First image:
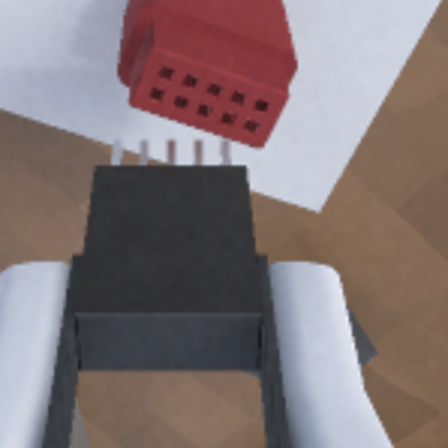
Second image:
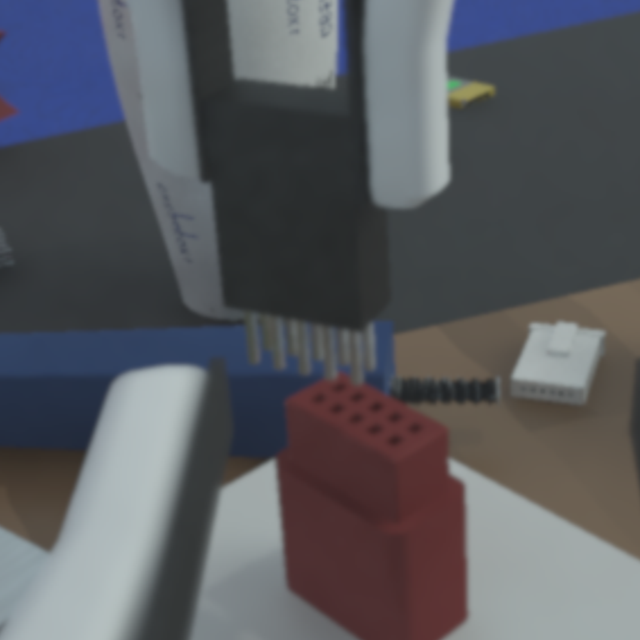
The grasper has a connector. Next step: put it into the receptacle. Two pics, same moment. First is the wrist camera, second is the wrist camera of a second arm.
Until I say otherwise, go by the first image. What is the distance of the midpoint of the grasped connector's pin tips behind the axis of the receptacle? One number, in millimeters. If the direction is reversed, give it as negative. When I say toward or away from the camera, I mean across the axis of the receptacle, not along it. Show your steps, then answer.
The first image: tip at (171, 154), receptacle at (208, 101)
The second image: tip at (311, 365), receptacle at (365, 412)
Let g be the gap along the axis, d the offset away from the first image's camera, and s the offset to the right in the first image
s ≈ -5.1 mm
In the first image it looks 6.8 mm out along the axis: 0.49 g + 0.87 d + 0.03 s = 6.8
In the second image it looks 6.1 mm out along the axis: 0.84 g - 0.49 d - 0.24 s = 6.1
Solving: g = 7.9 mm, d = 3.6 mm
So: 3.6
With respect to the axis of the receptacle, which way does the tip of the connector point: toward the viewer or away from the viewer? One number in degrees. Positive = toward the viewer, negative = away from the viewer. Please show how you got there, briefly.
If it were straight, the connector would be seen about 33° from end-on
It's seen about 33° from end-on
Its tail end leans 33 - 33 = 0°
So: 0
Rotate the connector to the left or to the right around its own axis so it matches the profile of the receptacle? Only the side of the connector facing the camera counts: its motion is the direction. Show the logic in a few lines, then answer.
Across its tip, its midline runs from (114, 154) to (228, 154)
Matched to the receptacle, that would run from (117, 137) to (224, 172)
So it's rolled about 21° to the left
So: right
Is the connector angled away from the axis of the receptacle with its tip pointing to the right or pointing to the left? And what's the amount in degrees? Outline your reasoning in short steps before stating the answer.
Tip at (171, 154)
30 mm back along its center line: (169, 310)
If it were straight, that would be at (169, 310)
The difference has a component of 0.0 px to the left
At about 9.58 px/mm, that's 0.0 / 9.58 = 0.0 mm
Its tail end leans asin(0.0 / 30) = 0° that way
So: 0°
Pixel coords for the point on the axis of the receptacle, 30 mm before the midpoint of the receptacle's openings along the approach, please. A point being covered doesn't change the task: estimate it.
(216, 236)
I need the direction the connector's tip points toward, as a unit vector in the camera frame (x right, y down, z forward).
[0.00, -0.52, 0.86]
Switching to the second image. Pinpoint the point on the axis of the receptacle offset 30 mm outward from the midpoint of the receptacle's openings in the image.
(352, 193)
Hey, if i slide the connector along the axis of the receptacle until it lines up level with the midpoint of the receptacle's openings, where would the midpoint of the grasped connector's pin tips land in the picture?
(315, 419)
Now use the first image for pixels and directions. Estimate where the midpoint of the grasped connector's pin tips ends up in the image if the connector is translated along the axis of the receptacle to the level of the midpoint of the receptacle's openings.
(172, 124)
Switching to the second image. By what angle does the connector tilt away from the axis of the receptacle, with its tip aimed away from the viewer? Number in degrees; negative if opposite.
0
